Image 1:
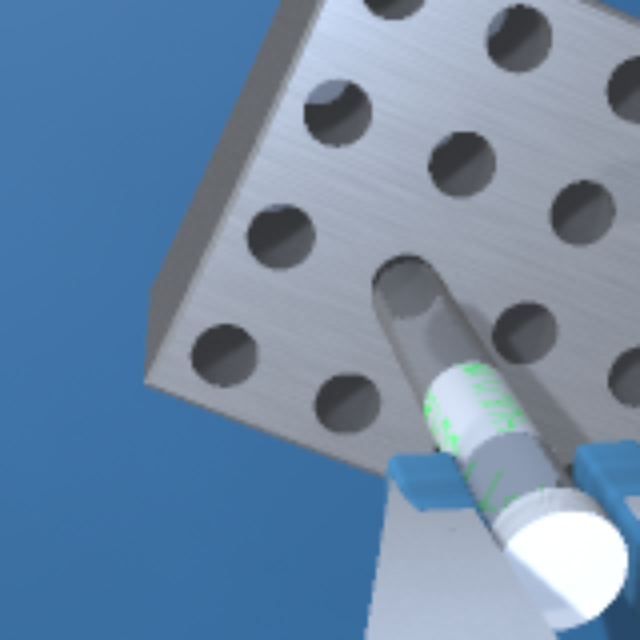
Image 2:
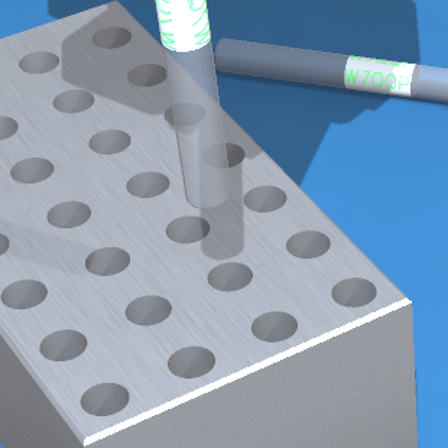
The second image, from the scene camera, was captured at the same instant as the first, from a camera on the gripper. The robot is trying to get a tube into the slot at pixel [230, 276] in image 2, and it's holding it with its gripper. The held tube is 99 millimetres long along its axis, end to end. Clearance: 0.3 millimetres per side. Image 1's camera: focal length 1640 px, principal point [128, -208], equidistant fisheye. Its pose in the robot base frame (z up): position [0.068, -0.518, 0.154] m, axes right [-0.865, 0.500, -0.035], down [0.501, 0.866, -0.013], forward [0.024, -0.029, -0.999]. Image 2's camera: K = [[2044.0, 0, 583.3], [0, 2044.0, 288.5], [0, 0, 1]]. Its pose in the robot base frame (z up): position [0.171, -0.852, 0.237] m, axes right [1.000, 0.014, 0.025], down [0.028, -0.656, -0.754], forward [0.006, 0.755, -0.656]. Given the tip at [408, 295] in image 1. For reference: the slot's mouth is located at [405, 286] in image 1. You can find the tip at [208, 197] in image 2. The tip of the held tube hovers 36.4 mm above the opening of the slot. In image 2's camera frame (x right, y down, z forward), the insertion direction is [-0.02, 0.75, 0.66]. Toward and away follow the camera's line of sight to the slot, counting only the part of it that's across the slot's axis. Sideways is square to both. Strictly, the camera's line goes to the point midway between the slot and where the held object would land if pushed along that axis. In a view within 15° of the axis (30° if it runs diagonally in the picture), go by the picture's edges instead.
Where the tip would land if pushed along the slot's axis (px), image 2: [221, 301]
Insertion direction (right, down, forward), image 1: [0.04, 0.01, 1.00]
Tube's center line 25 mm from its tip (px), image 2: [197, 118]
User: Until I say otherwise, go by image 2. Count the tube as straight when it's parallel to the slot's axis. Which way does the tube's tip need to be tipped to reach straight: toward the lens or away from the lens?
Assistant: Away from the lens, by 2°.
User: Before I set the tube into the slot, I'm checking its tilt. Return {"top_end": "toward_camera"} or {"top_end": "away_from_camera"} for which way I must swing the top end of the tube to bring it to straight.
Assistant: {"top_end": "toward_camera"}
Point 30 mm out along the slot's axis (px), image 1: [428, 337]
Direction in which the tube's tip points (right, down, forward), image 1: [0.00, 0.00, 1.00]
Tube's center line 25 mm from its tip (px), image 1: [436, 346]
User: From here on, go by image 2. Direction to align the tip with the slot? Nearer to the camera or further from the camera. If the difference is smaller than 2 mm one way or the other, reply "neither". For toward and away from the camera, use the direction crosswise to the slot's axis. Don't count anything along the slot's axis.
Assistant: Further
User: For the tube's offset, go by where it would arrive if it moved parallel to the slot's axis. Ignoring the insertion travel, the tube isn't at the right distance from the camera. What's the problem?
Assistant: It's too close to the camera.
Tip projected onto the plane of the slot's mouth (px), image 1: [381, 238]
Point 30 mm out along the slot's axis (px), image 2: [220, 191]
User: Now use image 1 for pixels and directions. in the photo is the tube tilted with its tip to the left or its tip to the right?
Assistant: left
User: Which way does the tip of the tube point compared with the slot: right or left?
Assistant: Left
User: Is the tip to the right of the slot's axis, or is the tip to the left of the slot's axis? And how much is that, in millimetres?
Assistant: 0.1 mm left
